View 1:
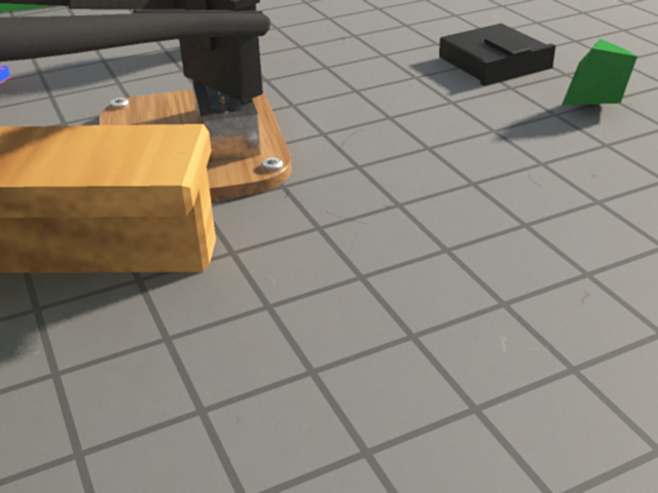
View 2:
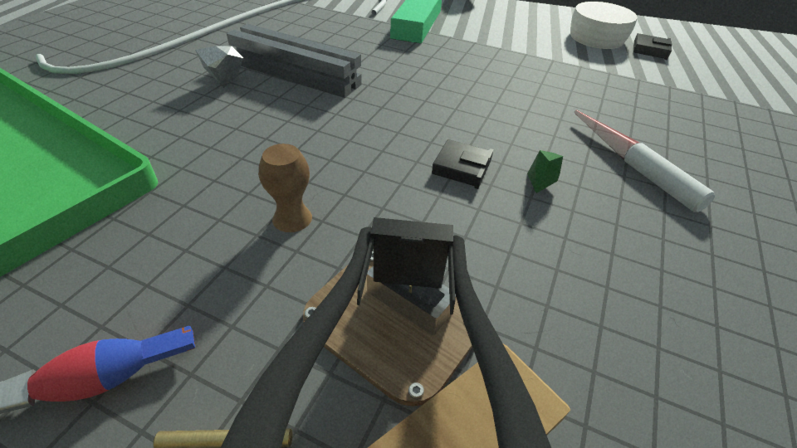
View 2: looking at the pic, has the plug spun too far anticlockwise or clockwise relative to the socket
anticlockwise

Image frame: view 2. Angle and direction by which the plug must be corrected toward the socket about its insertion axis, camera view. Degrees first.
32° clockwise

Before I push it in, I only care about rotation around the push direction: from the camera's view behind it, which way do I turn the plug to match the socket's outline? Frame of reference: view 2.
Clockwise

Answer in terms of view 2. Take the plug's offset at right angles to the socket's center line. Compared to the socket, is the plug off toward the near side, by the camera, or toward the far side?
Toward the far side, 1.3 mm.

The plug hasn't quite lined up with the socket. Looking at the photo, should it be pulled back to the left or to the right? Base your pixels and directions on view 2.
It should be pulled back to the right.
